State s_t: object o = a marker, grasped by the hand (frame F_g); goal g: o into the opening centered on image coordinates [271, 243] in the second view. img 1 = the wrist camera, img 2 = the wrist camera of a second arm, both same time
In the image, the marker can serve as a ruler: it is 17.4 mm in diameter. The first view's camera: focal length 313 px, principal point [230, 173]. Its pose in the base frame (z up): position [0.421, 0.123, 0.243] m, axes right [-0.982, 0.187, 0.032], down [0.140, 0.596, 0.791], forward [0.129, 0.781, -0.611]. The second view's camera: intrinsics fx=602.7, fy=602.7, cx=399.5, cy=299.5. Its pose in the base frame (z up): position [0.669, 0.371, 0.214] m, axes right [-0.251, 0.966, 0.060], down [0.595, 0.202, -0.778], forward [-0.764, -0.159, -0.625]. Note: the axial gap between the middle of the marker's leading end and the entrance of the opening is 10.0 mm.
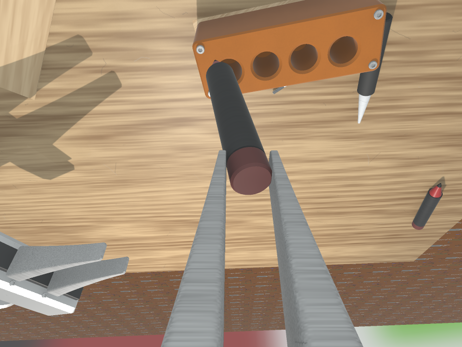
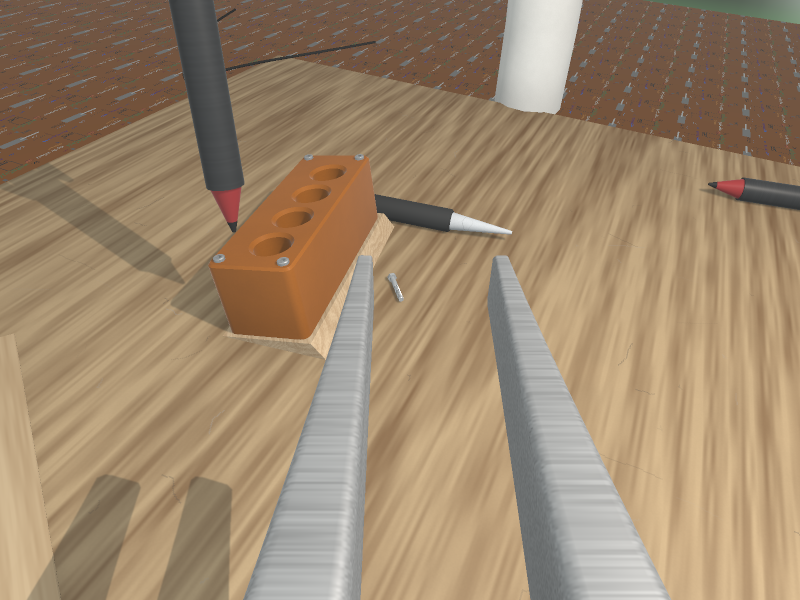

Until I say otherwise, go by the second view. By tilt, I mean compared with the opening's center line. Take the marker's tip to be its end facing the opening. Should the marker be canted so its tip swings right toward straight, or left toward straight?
Right
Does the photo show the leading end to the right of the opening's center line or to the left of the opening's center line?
left
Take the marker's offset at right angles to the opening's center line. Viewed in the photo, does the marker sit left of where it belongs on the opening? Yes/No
Yes
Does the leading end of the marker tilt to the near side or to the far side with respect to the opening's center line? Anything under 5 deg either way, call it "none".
near side
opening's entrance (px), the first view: [229, 72]
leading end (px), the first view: [215, 61]
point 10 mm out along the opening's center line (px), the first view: [228, 78]
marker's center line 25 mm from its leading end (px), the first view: [220, 77]
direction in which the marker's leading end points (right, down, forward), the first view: [-0.16, -0.66, 0.73]
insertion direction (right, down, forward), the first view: [0.00, -0.67, 0.74]
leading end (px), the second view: [234, 232]
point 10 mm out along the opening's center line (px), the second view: [266, 226]
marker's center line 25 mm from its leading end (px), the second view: [224, 181]
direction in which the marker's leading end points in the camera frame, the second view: [0.05, 0.88, 0.47]
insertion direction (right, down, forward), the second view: [0.11, 0.80, 0.59]
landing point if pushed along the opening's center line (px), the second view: [239, 249]
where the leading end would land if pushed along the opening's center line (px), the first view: [215, 55]
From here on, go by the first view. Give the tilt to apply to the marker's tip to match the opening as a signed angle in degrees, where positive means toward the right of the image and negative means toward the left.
+9.2°
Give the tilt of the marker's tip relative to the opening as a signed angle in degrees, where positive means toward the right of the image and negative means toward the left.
-9.2°
